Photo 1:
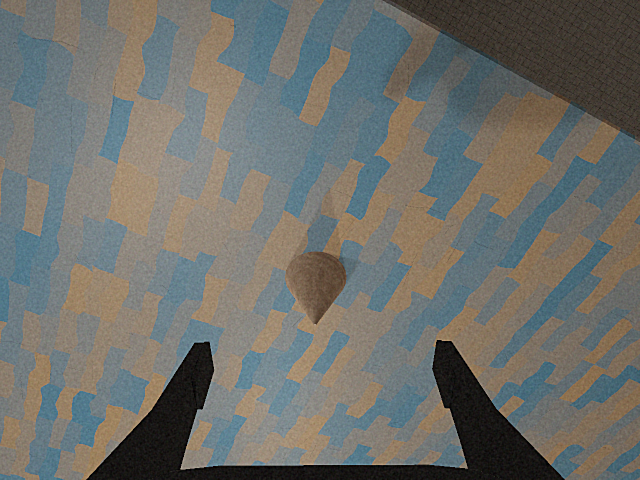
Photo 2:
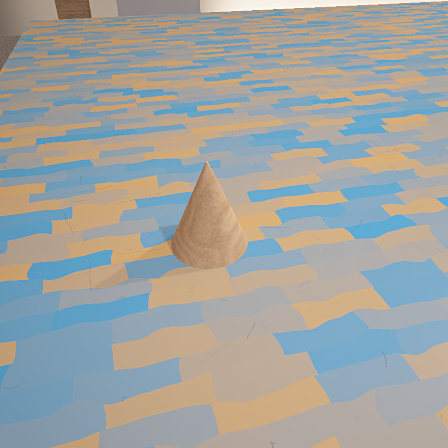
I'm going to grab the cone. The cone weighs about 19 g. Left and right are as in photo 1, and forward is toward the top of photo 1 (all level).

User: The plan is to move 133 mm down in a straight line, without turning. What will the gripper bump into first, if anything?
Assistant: Nothing
